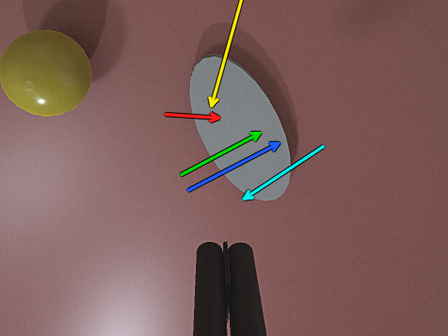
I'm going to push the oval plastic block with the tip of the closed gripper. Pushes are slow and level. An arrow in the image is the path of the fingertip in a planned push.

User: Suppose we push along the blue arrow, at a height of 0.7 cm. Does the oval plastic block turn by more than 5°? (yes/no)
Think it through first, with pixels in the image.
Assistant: The push goes from (188, 190) to (278, 143).
In the image, it goes mostly right.
The center of mass is at (241, 130).
The push's line passes below the center of mass.
Pushing right, below the center of mass, turns it counterclockwise.
Answer: yes
